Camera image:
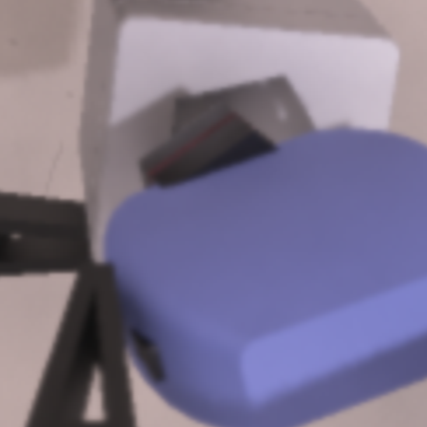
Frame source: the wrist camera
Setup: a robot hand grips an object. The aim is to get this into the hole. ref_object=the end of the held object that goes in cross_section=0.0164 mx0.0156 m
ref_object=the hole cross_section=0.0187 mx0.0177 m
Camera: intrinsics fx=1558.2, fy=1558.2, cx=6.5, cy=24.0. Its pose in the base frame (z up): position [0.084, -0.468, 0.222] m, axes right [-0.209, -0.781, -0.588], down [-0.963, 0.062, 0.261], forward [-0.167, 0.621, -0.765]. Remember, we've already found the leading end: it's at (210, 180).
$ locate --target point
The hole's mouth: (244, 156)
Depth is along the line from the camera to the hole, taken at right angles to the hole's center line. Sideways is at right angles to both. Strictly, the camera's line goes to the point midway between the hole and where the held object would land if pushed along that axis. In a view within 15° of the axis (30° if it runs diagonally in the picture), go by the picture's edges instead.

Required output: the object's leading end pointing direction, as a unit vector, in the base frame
[0.16, 0.75, -0.64]
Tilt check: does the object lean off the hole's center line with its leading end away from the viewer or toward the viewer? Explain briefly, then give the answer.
Leading end at (210, 180)
30 mm back along its center line: (343, 315)
If it were straight, that would be at (255, 310)
The difference has a component of 40.4 px away from the viewer
At about 11.16 px/mm, that's 40.4 / 11.16 = 3.6 mm
Its rear end leans asin(3.6 / 30) = 7° that way, so its leading end points toward the viewer
Answer: Toward
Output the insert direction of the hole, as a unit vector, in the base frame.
[0.08, 0.58, -0.81]
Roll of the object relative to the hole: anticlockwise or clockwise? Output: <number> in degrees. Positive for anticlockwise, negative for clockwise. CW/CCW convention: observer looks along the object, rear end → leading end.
20
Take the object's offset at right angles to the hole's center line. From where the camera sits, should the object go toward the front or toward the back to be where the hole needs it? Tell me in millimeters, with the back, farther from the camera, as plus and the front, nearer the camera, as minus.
+1.7 mm
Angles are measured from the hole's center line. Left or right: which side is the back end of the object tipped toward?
Right
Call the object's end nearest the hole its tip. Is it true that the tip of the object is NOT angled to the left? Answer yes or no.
no
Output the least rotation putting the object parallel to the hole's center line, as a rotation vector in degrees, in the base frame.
[-14, 4, 2]
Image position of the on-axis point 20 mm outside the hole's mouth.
(276, 230)
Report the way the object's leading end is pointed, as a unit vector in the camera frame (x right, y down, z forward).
[-0.25, -0.28, 0.93]
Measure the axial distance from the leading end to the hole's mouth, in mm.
7.2 mm
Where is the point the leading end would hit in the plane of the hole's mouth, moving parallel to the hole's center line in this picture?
(201, 156)
